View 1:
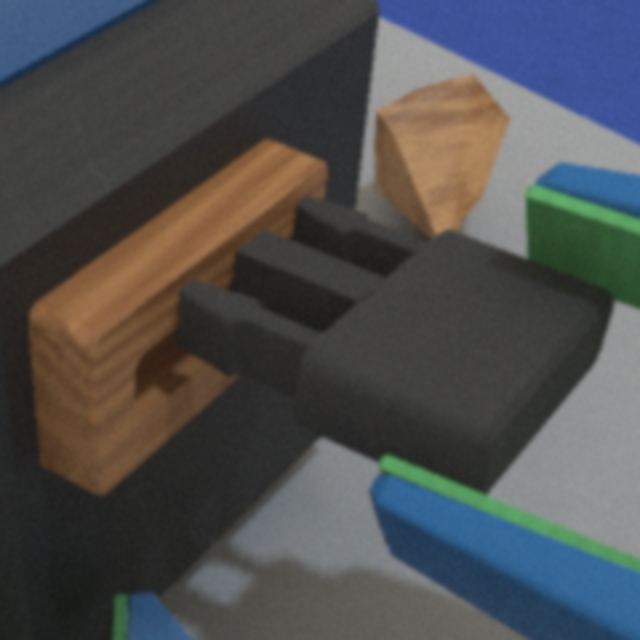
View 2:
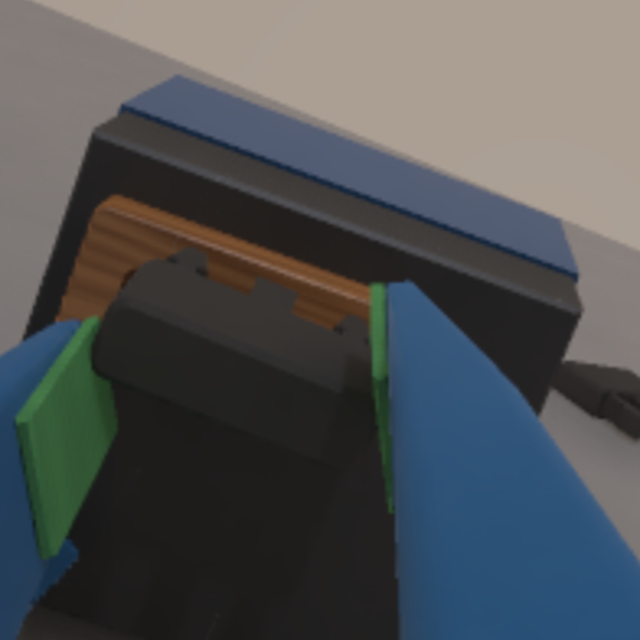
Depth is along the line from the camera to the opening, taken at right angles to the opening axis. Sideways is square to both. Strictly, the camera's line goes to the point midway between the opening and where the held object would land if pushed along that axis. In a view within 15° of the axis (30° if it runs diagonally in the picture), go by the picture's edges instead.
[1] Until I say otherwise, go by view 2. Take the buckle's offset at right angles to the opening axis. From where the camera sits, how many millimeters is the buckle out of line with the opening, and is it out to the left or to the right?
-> 3.7 mm, to the right
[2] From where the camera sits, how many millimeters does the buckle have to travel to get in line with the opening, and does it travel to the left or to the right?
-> 3.7 mm, to the left
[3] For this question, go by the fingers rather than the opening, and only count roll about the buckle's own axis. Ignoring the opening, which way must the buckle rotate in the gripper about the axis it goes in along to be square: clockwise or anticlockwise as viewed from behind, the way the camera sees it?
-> anticlockwise
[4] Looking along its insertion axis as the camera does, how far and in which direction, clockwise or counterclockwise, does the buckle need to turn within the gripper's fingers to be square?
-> It needs to turn 30.3° counterclockwise in the fingers.
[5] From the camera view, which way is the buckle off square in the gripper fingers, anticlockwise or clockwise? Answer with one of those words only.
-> clockwise
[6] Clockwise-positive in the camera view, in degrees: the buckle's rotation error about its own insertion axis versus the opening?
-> 3.4°
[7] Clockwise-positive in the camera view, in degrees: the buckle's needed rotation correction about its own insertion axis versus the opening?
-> -3.4°
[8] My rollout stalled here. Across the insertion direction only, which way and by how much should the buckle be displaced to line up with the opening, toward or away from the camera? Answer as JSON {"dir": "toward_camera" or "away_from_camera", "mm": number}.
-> {"dir": "away_from_camera", "mm": 6.3}
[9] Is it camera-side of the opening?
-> Yes.
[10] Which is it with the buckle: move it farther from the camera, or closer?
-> Move it farther from the camera, 6.3 mm.
